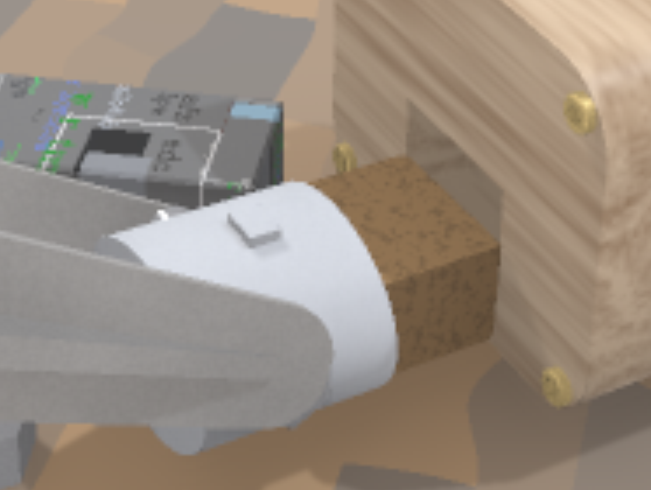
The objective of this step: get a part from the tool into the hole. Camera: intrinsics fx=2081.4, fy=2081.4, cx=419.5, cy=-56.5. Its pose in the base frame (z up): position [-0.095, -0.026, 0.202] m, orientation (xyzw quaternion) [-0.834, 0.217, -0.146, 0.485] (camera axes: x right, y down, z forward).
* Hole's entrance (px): (451,190)
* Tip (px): (450,243)
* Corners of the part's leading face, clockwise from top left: (409,157), (501,244), (493,332), (404,242)
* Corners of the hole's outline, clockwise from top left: (408,97), (503,190), (497,287), (404,190)
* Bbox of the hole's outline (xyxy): [404, 97, 503, 287]
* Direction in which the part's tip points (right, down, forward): [0.85, -0.21, 0.49]
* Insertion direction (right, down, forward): [0.86, -0.22, 0.46]
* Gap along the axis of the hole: 1.0 mm
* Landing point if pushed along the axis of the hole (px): (456,241)
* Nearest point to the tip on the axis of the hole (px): (445,192)
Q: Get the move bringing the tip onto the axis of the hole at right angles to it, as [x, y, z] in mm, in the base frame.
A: [0.0, 1.9, 7.6]
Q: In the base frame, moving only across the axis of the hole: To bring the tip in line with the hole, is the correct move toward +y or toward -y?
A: +y
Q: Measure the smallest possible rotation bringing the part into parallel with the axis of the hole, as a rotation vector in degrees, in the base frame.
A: [0, -2, -2]
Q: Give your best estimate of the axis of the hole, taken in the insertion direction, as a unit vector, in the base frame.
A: [1.00, 0.00, 0.00]
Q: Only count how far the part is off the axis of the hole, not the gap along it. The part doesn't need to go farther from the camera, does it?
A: No, it doesn't.
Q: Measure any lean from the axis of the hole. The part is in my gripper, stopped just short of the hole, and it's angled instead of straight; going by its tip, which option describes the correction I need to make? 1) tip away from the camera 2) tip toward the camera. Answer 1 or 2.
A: 2
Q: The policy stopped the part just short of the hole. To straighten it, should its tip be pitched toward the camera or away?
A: Its tip should be pitched toward the camera.
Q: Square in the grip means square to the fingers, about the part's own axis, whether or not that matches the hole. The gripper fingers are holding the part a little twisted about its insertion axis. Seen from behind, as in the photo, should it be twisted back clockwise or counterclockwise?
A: Counterclockwise
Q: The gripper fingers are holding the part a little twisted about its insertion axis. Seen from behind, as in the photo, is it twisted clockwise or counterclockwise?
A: Clockwise
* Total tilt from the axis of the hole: 2 deg
